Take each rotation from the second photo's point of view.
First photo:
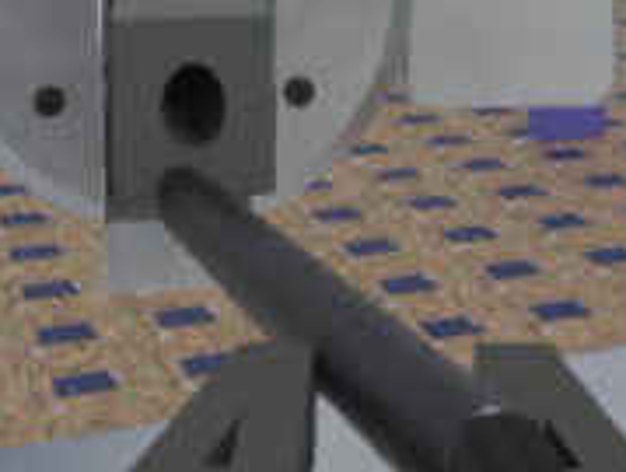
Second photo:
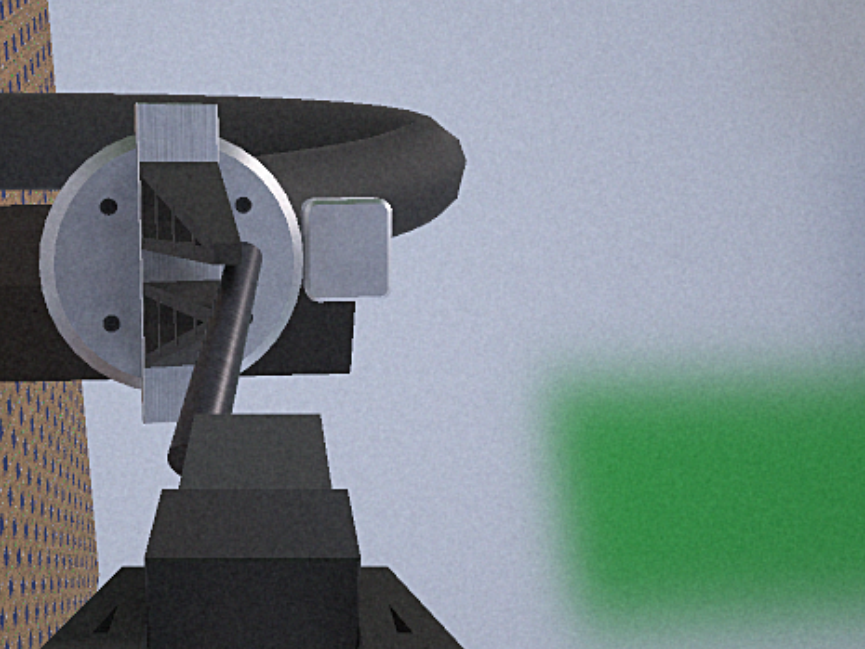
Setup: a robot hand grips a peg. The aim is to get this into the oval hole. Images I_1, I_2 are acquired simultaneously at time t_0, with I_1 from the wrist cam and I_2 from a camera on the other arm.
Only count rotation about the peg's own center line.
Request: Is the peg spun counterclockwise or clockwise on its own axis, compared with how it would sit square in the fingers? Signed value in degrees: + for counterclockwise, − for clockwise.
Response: -28
